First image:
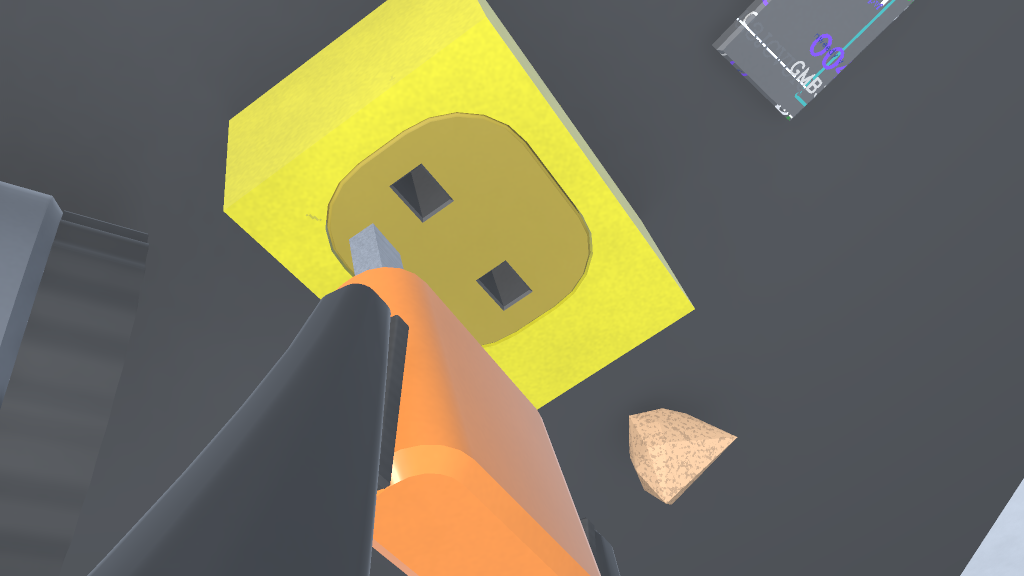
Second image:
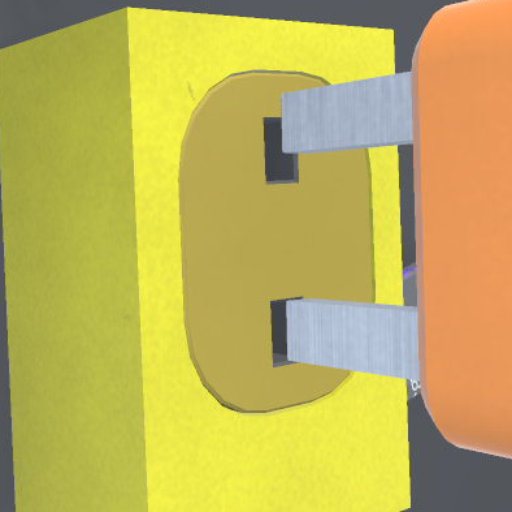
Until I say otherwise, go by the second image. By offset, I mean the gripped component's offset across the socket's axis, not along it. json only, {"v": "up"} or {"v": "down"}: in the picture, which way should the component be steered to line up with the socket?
{"v": "down"}
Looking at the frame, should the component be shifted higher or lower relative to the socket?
Lower
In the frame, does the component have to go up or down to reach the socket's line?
It has to go down in the frame.
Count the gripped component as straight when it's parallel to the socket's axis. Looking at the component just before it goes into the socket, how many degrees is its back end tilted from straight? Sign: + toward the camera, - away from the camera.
-2°
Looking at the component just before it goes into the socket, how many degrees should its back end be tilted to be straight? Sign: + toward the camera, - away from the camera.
+2°
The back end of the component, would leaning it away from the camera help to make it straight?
No
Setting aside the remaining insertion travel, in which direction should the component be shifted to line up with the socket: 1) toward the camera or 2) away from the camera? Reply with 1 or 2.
2
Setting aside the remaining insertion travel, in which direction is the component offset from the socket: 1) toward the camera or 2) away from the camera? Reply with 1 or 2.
1
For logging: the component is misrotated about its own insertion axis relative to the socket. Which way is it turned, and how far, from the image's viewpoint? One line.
clockwise 2 degrees
